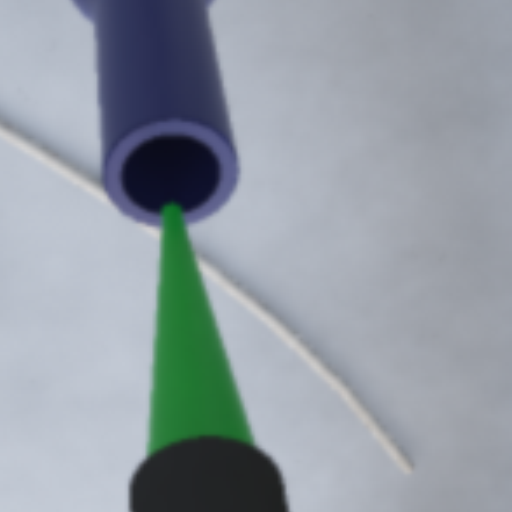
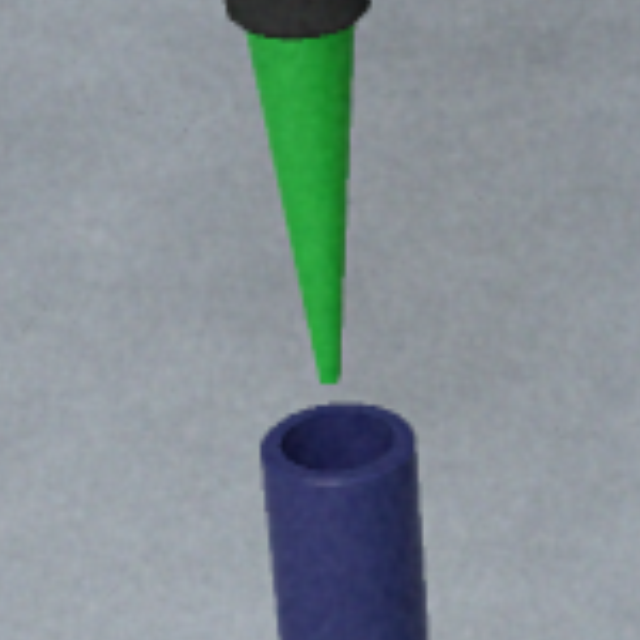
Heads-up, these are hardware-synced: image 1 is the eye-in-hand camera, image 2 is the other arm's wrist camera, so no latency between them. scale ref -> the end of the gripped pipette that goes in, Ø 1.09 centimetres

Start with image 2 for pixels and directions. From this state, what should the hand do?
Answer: It's lined up and straight, so slide it straight in.
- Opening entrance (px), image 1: (170, 175)
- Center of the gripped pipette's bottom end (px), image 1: (171, 212)
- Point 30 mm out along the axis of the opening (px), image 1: (192, 345)
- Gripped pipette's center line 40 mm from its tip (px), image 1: (204, 474)
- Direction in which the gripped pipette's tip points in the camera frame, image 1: [0.03, -0.57, 0.82]
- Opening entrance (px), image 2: (338, 440)
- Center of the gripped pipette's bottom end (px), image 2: (329, 379)
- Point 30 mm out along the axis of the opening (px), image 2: (317, 185)
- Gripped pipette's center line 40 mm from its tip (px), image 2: (299, 24)
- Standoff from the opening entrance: 7.4 mm
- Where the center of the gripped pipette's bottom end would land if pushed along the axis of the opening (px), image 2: (334, 439)
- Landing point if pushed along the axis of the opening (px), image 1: (167, 175)
